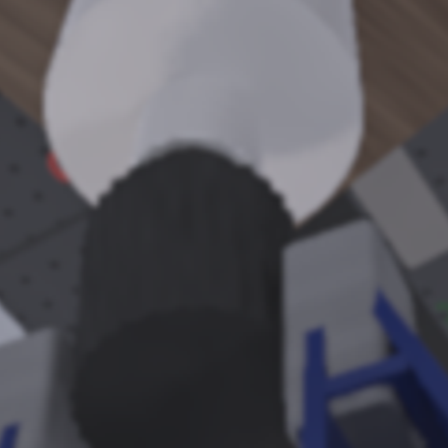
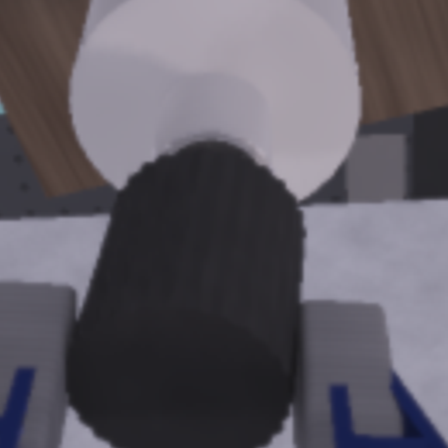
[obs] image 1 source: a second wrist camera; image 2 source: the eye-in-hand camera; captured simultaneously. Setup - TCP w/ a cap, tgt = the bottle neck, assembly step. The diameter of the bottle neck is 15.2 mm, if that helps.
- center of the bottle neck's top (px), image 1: [194, 193]
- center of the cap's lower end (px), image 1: [190, 243]
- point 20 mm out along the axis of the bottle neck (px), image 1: [183, 307]
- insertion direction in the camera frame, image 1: [-0.01, -0.51, 0.86]
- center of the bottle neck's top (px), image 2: [212, 181]
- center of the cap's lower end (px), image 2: [209, 227]
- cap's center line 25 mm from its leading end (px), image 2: [178, 387]
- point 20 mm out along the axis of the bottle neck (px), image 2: [206, 291]
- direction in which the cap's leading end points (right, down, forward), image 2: [0.07, -0.56, 0.83]
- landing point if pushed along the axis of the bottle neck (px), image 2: [211, 180]
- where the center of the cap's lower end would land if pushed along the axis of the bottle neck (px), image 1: [195, 194]

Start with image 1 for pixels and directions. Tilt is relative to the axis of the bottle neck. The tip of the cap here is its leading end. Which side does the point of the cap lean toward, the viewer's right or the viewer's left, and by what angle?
The viewer's left, 4°

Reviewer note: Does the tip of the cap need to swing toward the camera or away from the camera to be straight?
The tip needs to swing 3° toward the camera.

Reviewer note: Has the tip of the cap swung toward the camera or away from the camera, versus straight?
The tip has swung 3° away from the camera.

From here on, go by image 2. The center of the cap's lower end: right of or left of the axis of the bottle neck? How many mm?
0 mm
